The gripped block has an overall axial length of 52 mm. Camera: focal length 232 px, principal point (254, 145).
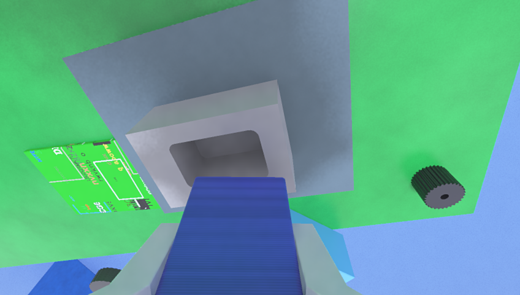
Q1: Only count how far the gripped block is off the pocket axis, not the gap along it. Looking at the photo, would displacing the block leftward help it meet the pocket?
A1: Yes
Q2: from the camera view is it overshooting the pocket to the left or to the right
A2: to the right
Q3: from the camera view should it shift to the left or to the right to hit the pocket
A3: to the left
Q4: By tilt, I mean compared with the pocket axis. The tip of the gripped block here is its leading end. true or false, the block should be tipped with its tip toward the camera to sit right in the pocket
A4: true
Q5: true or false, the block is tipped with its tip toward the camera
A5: false
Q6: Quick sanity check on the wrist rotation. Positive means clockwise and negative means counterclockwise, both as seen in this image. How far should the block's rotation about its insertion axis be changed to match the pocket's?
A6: -14°
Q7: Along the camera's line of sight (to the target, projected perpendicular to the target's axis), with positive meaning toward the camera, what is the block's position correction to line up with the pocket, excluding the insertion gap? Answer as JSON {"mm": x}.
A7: {"mm": 6.9}
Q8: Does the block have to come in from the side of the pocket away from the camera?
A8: Yes
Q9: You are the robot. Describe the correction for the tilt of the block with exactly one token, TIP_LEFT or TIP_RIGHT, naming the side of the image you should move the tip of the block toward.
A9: TIP_RIGHT
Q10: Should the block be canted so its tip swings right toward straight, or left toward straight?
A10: Right
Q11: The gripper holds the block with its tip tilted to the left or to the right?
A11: The tip is tilted to the left.
